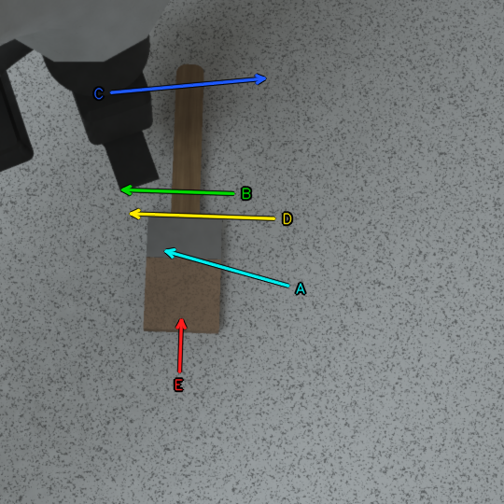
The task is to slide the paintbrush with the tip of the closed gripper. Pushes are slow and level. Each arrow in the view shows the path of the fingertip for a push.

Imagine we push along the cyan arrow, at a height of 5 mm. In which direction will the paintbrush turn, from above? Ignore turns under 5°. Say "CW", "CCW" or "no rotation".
CW
